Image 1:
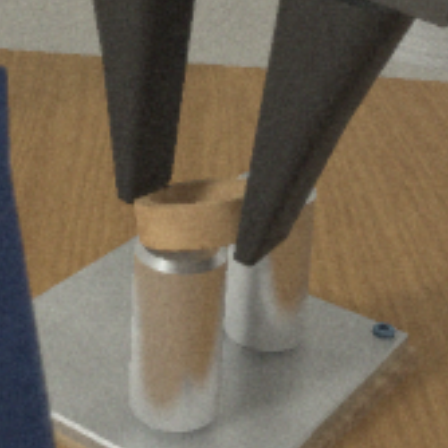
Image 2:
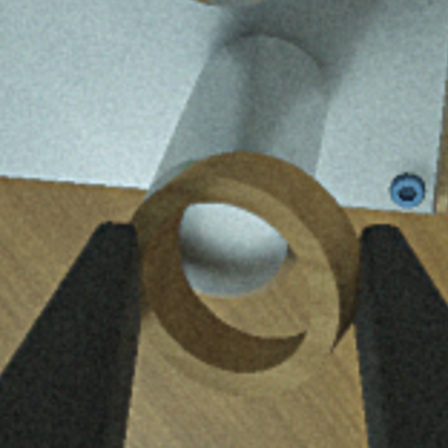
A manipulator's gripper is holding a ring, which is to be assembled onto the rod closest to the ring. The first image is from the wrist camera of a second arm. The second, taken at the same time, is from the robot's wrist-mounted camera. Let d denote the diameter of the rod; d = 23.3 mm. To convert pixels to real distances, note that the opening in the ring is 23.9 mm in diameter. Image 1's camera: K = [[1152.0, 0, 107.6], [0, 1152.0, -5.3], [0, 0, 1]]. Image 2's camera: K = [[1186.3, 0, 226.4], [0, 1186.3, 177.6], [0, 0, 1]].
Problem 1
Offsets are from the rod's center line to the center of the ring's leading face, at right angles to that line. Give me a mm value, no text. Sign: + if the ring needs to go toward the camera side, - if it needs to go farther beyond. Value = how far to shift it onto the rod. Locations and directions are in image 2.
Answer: -1
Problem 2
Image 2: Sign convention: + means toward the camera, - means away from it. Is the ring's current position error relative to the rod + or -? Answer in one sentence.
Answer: The error is +.
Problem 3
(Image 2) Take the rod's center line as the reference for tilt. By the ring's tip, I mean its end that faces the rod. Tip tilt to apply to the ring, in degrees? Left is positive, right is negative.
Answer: +17°
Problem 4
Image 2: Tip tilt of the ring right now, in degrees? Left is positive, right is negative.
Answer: -17°
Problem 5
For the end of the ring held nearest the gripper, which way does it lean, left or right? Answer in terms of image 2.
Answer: left
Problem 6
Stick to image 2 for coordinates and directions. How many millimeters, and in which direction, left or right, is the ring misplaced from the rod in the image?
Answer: 6 mm, right
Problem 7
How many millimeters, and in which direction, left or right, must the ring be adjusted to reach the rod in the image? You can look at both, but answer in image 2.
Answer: 6 mm, left
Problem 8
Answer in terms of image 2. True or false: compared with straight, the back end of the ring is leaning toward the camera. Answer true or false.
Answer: true
